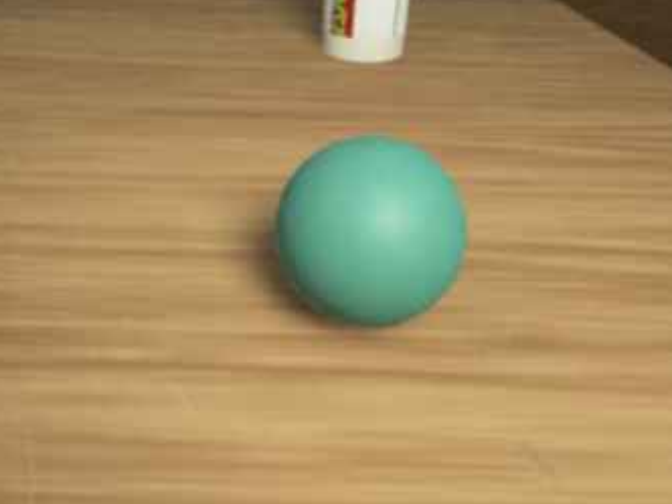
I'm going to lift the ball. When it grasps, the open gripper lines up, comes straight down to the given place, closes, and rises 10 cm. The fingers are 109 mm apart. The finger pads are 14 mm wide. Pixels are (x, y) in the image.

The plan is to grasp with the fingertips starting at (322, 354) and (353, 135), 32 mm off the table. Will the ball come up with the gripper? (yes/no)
yes
